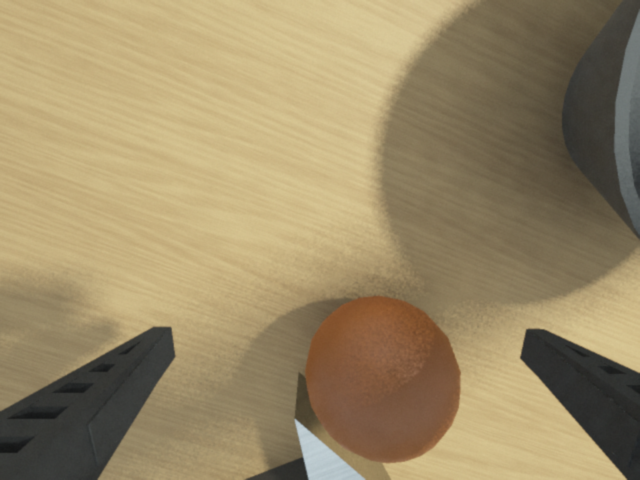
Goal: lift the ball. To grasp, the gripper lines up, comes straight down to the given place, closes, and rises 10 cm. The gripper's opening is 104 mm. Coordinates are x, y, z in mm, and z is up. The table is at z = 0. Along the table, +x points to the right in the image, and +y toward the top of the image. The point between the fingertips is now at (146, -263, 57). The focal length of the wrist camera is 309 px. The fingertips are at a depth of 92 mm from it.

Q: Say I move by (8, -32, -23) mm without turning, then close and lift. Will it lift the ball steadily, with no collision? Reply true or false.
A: true

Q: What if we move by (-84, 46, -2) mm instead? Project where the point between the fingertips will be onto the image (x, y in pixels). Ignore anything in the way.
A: (33, 186)

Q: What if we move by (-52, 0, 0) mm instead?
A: (173, 343)

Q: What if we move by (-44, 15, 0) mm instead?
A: (195, 298)
